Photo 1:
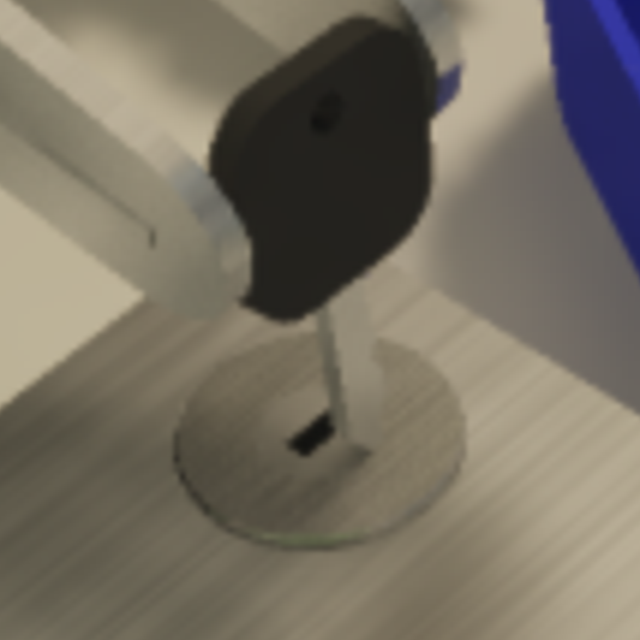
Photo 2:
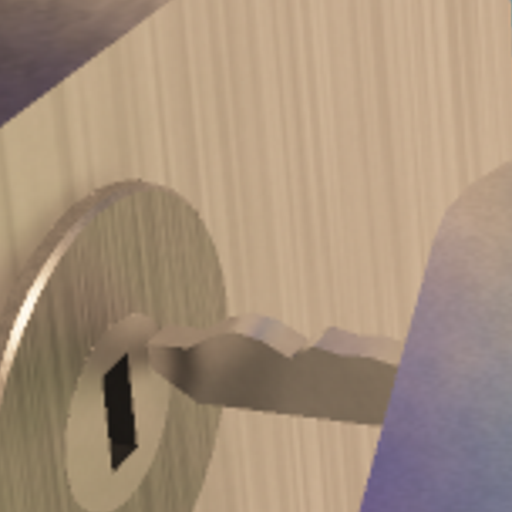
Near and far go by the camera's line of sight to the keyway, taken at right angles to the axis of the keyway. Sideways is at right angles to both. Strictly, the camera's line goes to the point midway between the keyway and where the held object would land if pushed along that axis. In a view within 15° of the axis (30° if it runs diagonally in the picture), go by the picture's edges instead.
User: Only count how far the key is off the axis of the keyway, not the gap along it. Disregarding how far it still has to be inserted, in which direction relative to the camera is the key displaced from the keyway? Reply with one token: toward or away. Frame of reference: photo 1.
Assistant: toward

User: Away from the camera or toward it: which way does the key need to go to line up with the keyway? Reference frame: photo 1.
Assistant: away

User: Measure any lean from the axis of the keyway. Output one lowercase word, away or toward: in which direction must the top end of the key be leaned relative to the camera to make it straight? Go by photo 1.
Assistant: toward

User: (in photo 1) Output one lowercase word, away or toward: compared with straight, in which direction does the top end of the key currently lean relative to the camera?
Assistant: away

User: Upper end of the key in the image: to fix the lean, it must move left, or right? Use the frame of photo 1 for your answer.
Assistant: left

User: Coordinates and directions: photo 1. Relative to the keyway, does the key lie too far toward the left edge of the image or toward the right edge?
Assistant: It lies too far toward the right edge.

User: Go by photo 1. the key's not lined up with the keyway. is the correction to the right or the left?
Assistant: to the left

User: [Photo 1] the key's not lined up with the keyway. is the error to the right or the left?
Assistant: to the right
